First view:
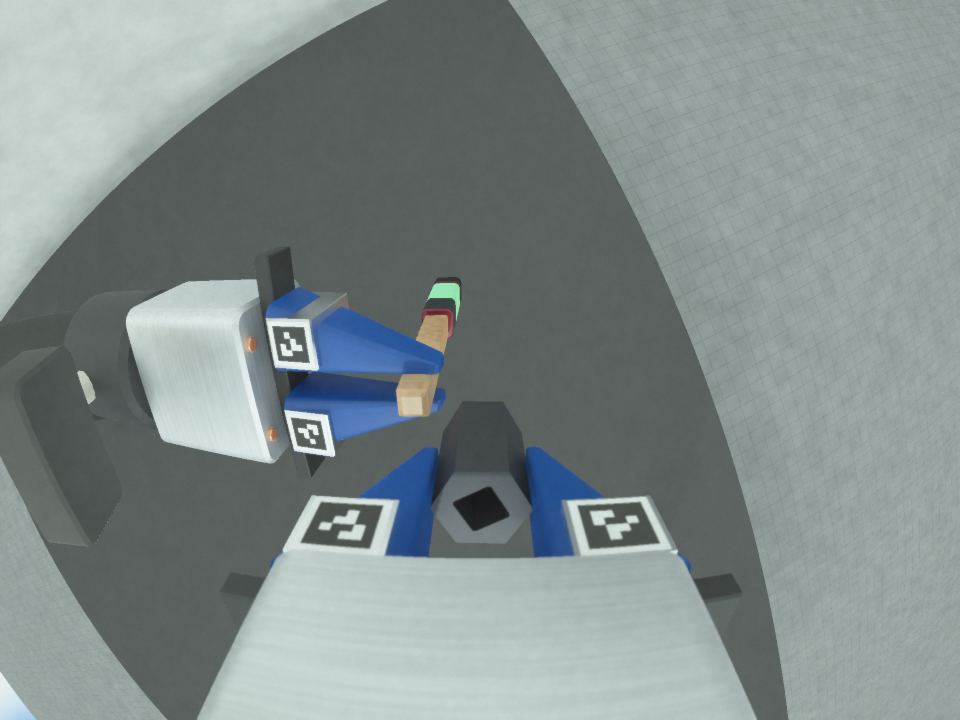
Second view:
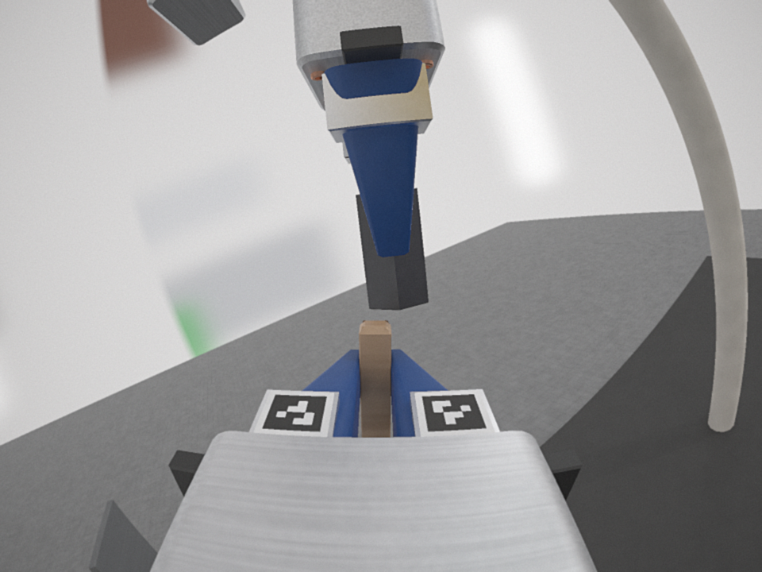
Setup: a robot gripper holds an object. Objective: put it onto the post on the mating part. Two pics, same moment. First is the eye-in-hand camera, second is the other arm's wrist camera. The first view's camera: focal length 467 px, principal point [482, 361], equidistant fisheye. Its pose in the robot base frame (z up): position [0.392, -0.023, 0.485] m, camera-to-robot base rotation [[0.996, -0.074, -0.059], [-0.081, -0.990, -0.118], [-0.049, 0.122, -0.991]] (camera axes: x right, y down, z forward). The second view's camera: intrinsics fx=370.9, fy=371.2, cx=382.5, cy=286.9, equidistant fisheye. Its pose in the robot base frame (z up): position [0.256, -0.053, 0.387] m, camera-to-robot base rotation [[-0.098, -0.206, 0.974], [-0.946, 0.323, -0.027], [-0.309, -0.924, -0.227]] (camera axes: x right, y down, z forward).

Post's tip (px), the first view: [412, 405]
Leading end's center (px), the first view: [482, 432]
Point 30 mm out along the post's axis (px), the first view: [393, 468]
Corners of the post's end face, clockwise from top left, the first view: [397, 394], [424, 394], [425, 417], [400, 416]
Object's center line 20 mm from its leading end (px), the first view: [482, 467]
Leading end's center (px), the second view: [398, 302]
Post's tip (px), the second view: [375, 323]
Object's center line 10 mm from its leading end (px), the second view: [395, 274]
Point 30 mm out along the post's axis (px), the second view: [374, 222]
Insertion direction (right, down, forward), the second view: [0.00, 0.98, 0.21]
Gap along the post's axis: 1 mm
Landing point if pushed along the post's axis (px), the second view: [398, 305]
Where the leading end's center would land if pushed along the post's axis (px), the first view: [482, 429]
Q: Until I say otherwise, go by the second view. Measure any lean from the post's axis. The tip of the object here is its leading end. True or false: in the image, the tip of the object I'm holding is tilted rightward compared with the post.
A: True
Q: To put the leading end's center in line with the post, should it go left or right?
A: Left
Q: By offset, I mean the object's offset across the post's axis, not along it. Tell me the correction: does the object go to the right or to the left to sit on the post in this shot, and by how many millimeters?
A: To the left, 8 millimeters
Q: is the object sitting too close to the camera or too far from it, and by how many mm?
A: too far from the camera, 21 mm
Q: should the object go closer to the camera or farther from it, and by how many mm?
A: closer to the camera, 21 mm
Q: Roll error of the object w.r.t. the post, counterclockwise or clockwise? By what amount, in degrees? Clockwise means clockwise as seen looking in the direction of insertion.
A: 29° counterclockwise
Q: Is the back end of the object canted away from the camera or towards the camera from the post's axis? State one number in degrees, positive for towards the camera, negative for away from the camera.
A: -1
